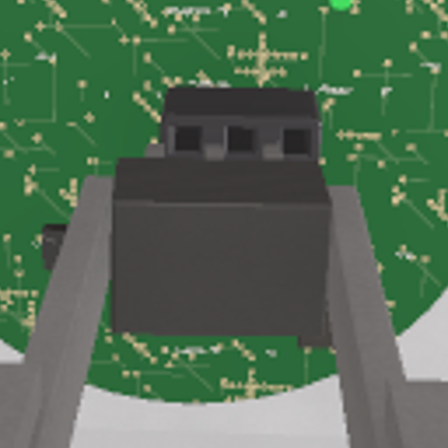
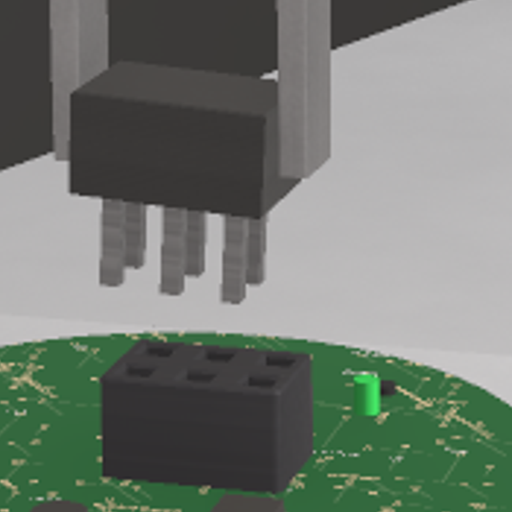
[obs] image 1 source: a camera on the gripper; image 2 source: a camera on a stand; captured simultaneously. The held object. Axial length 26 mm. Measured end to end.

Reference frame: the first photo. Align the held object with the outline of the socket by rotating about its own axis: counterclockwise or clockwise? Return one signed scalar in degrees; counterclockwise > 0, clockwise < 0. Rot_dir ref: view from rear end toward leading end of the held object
1
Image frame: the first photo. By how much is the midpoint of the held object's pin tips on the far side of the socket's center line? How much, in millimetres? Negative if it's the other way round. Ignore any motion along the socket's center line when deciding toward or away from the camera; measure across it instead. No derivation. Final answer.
-2
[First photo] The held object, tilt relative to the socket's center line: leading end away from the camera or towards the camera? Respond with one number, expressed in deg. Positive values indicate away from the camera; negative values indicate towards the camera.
0
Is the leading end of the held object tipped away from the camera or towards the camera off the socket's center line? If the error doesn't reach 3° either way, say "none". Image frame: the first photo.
none
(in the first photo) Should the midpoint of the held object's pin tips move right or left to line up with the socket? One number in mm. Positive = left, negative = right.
-4
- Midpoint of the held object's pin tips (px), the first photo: (212, 179)
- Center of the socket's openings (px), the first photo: (239, 167)
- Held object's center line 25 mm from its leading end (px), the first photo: (219, 269)
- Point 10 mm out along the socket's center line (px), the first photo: (239, 196)
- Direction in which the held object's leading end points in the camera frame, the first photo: [-0.03, -0.28, 0.96]
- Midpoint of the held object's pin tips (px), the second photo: (182, 282)
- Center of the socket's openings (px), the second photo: (207, 364)
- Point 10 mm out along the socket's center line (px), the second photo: (205, 289)
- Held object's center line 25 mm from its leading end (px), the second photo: (189, 91)
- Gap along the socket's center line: 10 mm
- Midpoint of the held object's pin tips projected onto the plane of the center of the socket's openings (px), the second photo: (183, 356)
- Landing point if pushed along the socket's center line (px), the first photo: (214, 151)
